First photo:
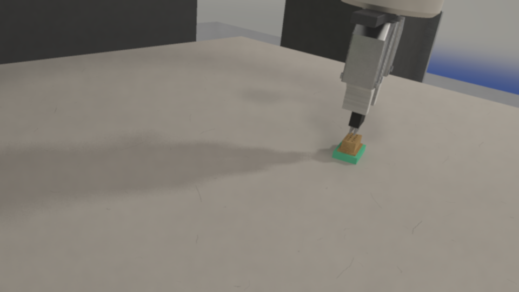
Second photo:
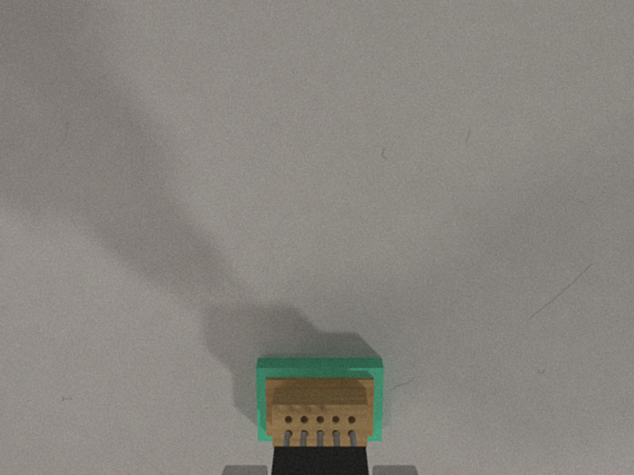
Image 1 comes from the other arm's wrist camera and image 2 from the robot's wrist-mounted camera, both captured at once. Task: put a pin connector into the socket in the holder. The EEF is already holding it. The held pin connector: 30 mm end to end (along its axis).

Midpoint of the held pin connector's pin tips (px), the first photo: (353, 131)
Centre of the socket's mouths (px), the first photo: (352, 137)
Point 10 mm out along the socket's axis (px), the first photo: (354, 126)
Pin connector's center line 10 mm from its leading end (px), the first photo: (357, 120)
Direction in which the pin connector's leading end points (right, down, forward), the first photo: [-0.14, 0.88, 0.45]
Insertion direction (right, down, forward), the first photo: [-0.10, 0.90, 0.43]
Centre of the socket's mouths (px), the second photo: (319, 426)
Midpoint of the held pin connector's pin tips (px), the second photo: (320, 441)
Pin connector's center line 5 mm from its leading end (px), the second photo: (320, 456)
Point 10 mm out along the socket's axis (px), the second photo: (319, 453)
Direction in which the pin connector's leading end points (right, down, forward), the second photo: [0.00, -0.30, 0.95]
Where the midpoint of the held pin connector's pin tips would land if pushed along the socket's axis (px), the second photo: (320, 427)
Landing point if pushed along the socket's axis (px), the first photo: (352, 137)

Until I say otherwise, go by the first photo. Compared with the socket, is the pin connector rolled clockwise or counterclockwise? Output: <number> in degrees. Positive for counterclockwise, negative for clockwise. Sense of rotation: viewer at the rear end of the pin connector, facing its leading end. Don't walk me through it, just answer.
0

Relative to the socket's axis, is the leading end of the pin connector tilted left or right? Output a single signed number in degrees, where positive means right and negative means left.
-3

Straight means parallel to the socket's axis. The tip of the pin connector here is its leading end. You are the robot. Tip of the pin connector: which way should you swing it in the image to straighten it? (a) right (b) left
a

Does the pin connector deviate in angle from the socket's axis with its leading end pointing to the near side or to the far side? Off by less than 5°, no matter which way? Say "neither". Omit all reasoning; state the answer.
neither
